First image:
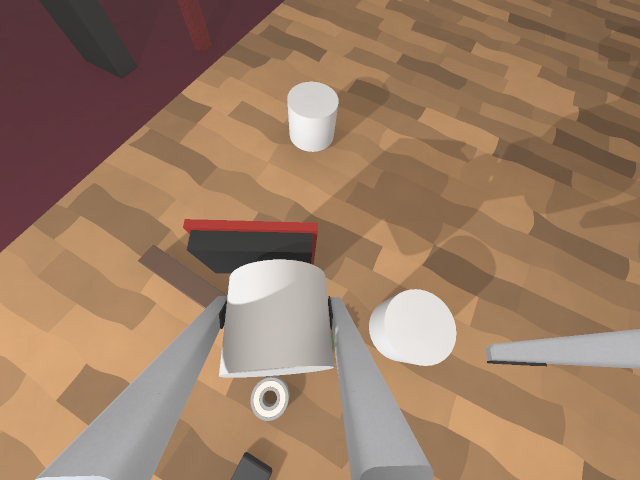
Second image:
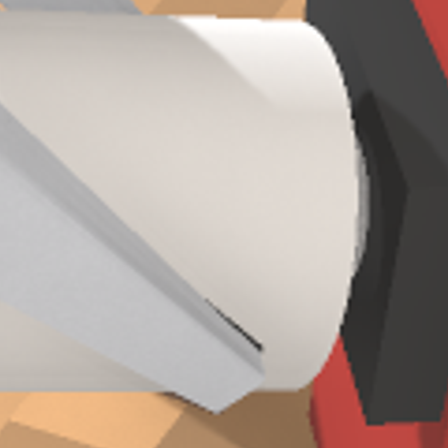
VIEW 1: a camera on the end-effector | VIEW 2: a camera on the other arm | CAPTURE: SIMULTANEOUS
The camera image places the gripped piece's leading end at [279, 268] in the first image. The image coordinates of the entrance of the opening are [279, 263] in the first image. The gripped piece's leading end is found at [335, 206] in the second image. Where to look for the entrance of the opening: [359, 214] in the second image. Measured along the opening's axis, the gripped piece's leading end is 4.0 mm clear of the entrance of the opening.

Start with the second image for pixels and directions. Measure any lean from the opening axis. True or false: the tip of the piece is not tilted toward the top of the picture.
True

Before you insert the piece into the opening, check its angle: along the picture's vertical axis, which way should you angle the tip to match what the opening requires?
Up

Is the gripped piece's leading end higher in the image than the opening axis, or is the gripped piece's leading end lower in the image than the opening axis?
Higher

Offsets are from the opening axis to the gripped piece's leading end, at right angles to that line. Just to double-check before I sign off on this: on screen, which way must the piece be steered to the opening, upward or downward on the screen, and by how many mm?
Downward, 1.5 mm

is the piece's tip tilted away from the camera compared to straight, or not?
yes

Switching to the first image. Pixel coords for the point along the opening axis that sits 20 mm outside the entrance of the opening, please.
[277, 295]

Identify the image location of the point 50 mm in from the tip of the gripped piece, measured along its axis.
[278, 357]

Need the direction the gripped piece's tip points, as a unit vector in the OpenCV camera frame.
[-0.08, -0.87, 0.49]

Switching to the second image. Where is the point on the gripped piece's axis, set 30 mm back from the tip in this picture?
[146, 203]

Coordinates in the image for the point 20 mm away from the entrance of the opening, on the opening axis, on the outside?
[231, 221]

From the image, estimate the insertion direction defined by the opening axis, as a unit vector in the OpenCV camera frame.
[1.00, -0.05, 0.07]

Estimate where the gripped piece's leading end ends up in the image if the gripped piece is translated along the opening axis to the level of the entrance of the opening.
[360, 205]

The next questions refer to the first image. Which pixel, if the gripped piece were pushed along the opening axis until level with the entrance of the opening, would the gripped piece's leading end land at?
[279, 262]

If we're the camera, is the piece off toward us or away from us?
toward us

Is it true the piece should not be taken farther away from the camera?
No

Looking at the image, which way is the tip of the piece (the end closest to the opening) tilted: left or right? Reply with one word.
left

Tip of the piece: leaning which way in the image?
Left
